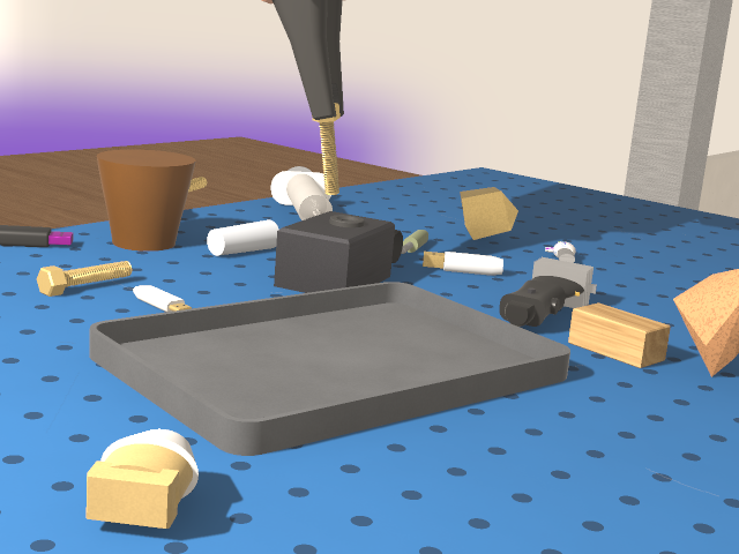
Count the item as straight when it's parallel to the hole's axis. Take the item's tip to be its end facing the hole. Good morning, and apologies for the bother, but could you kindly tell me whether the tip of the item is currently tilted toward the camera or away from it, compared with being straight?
Away

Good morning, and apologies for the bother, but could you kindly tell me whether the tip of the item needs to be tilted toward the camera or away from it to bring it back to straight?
Toward

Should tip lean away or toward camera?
toward

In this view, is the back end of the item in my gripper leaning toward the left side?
Yes

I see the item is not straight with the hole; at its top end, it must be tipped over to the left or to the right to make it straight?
It must be tipped to the right.

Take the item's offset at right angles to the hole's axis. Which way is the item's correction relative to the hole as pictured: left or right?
Right
